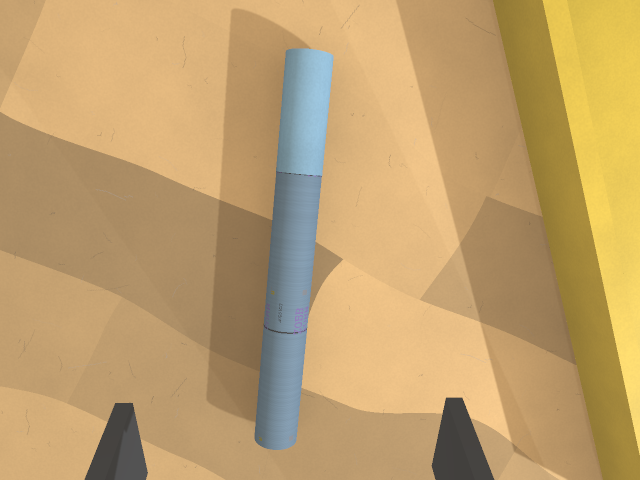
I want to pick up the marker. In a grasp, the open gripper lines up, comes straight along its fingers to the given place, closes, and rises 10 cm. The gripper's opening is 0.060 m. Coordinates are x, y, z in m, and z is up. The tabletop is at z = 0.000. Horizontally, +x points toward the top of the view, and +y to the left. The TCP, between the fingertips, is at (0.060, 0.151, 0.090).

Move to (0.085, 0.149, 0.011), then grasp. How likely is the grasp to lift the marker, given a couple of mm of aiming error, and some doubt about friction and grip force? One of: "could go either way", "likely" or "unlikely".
could go either way

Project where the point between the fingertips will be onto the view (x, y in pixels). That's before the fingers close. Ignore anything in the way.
(296, 245)

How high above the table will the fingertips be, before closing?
0.011 m

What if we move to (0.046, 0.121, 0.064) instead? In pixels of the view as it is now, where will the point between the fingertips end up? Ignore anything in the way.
(407, 427)

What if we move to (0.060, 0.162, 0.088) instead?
(235, 430)

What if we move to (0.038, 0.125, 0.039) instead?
(373, 407)

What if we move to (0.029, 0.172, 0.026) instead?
(230, 417)

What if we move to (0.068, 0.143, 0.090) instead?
(328, 394)
